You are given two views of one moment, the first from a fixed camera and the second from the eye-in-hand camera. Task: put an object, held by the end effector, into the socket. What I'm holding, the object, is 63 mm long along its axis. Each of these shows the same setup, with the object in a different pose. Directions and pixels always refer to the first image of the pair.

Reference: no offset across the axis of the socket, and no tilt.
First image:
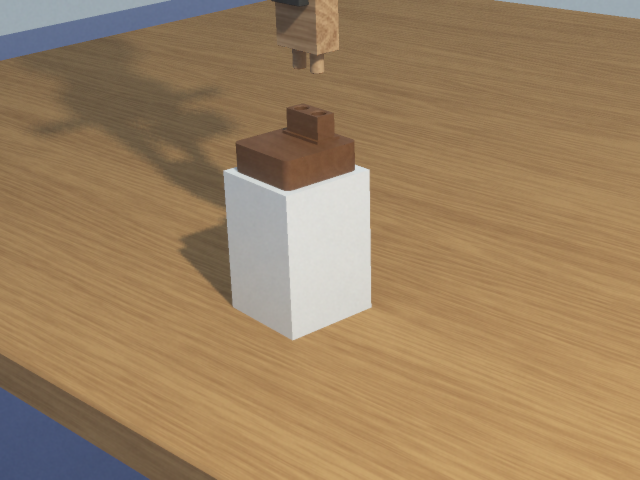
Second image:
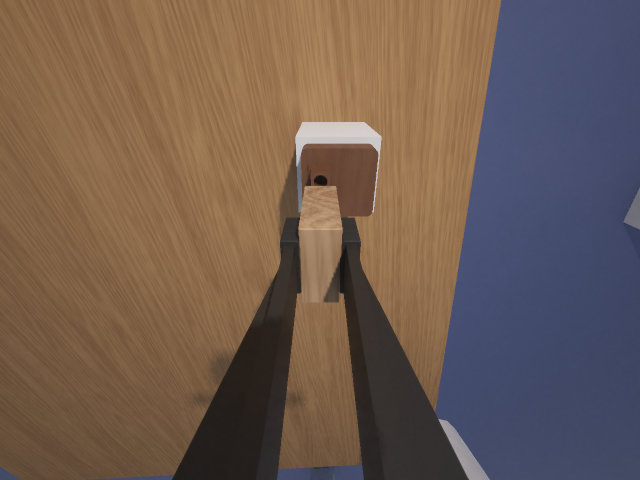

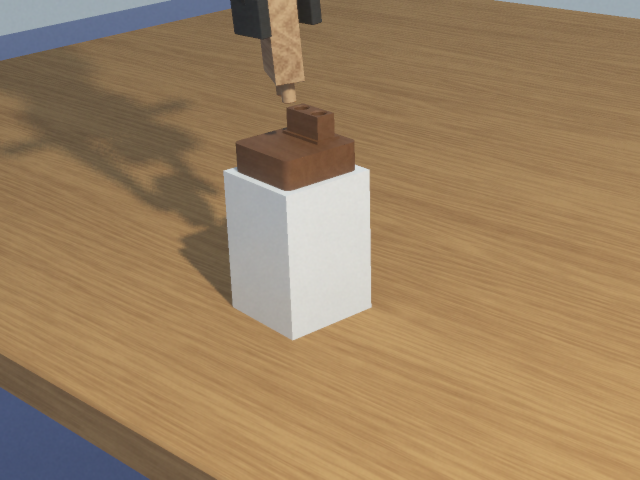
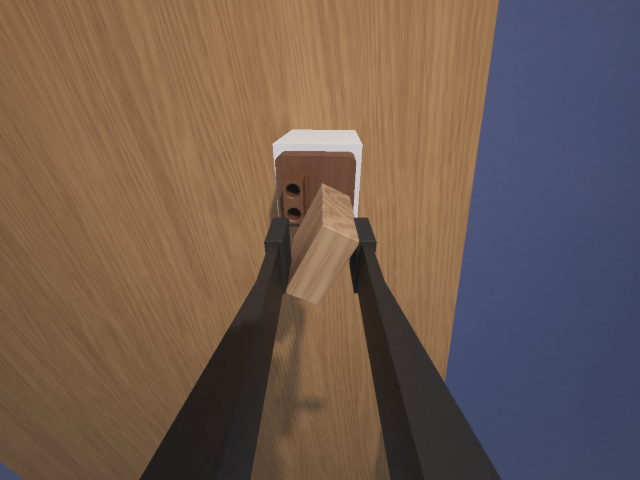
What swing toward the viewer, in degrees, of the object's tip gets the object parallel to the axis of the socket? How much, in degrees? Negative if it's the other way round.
1

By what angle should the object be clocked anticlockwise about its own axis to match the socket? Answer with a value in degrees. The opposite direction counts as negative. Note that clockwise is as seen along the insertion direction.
27

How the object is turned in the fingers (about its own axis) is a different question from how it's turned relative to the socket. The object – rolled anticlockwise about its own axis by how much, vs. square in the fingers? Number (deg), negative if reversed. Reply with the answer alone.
-27

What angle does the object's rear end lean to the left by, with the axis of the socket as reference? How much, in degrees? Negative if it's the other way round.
4

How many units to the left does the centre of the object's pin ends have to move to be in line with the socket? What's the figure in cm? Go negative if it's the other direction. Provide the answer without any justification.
-1.4

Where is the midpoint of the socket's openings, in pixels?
(309, 110)

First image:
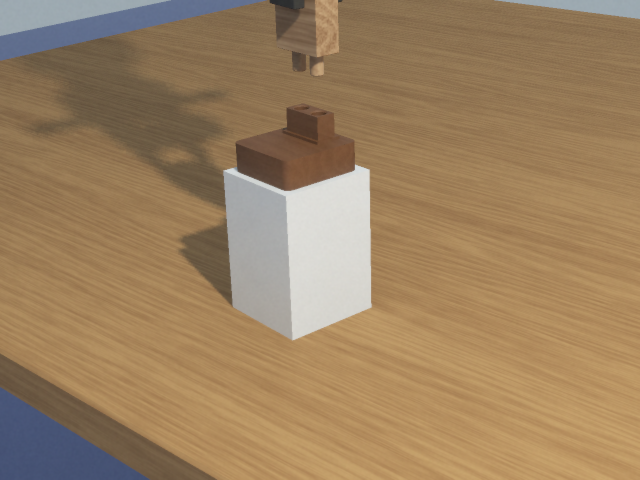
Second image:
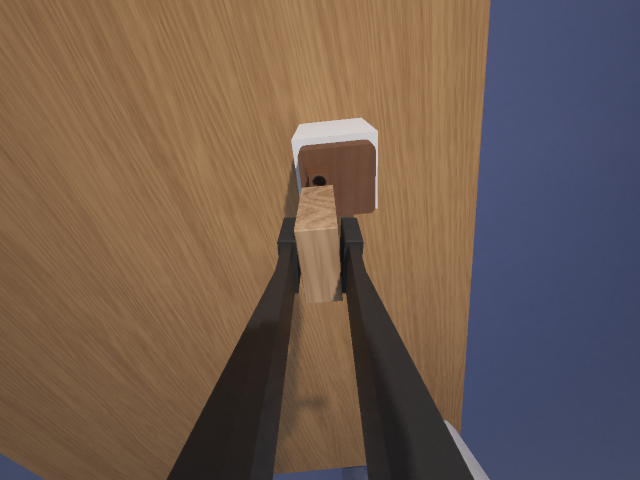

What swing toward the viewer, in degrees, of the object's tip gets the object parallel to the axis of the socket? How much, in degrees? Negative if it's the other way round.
0

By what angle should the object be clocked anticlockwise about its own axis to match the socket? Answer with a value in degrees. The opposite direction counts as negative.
0

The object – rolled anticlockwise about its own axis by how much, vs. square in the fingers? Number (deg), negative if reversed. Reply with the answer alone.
6

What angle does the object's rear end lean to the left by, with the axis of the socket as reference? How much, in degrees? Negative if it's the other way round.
0

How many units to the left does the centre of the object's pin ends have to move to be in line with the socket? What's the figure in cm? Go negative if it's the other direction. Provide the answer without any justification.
0.0

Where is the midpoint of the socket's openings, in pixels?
(309, 110)

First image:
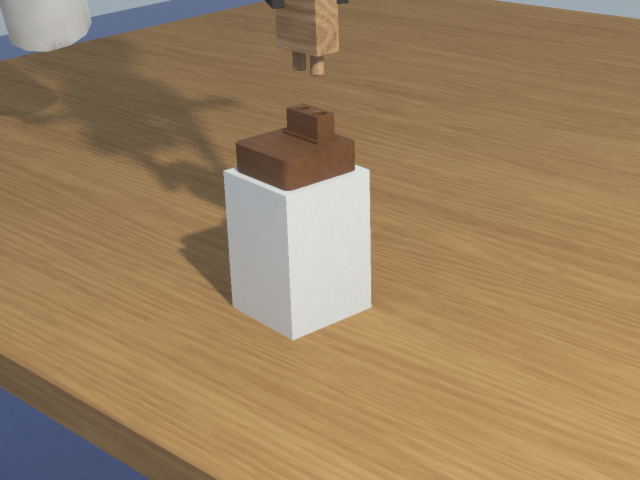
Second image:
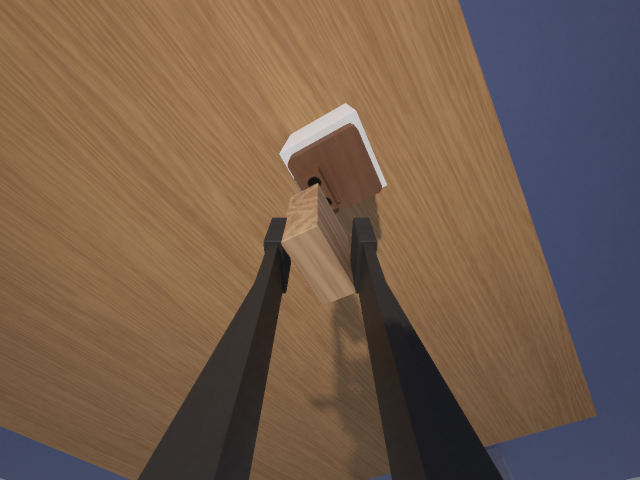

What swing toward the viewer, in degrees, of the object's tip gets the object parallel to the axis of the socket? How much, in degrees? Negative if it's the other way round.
0

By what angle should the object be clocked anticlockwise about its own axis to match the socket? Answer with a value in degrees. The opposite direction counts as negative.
0

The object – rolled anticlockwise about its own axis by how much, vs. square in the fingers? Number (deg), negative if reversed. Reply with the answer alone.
28

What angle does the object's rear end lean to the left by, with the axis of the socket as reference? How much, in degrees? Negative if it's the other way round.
0

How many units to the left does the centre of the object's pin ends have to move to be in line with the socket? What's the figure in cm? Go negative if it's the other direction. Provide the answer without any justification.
0.0

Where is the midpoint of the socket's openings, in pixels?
(309, 110)

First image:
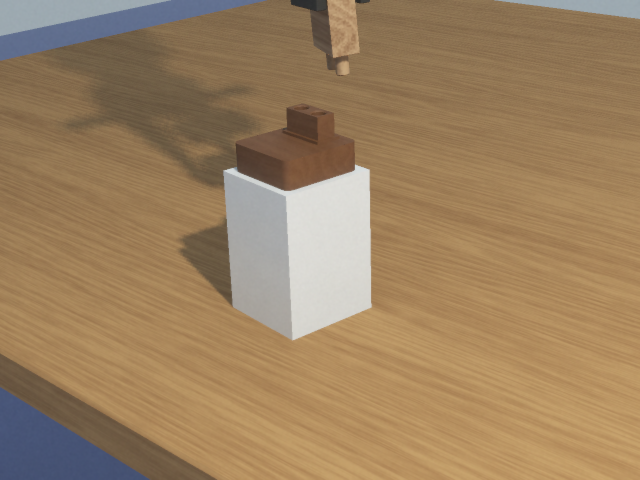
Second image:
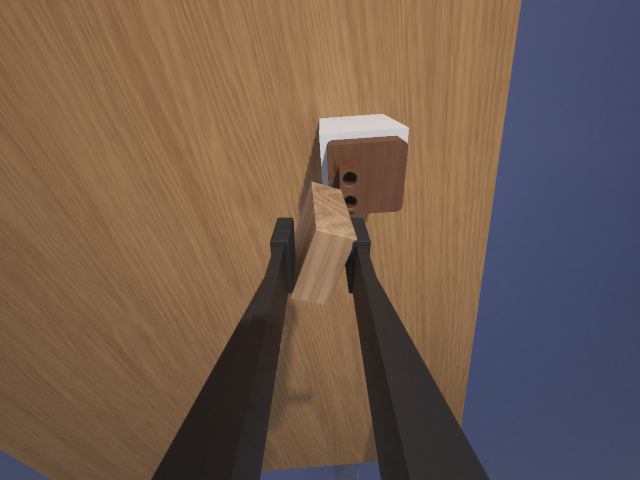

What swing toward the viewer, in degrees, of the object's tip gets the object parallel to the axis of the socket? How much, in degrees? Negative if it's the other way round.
0

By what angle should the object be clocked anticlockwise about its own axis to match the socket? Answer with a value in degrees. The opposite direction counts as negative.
22

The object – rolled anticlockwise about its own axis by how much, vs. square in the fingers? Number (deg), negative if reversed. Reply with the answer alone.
-18

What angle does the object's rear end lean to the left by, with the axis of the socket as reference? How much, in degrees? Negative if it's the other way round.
4

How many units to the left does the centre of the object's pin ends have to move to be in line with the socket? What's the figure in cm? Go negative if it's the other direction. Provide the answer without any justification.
1.8

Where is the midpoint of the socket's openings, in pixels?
(309, 110)

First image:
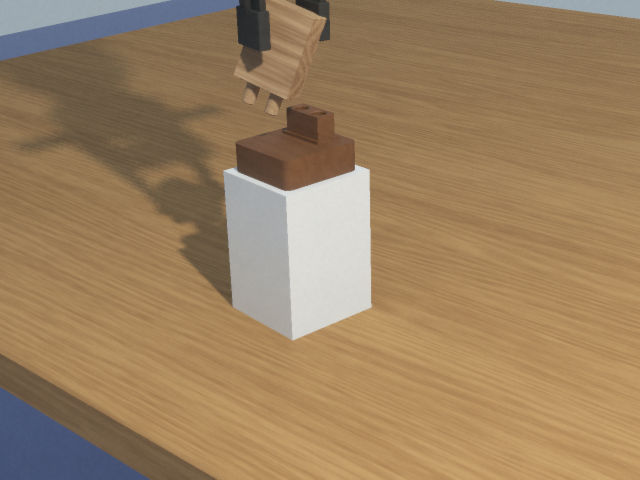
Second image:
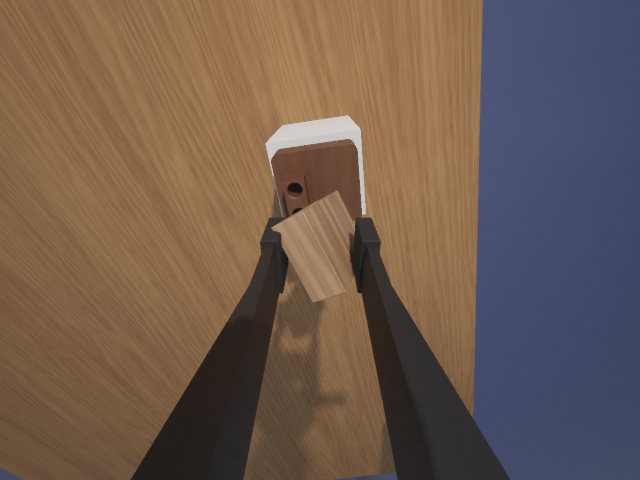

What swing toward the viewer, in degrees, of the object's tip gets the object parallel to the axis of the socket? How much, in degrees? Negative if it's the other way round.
-1

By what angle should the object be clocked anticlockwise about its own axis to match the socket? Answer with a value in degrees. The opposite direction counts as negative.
-23

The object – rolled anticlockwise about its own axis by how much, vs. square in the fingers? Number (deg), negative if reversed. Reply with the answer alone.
29

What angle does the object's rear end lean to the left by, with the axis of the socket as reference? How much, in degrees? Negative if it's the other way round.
-21

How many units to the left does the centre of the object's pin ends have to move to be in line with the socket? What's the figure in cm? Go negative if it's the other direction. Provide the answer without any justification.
-3.0

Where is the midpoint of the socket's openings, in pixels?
(309, 110)
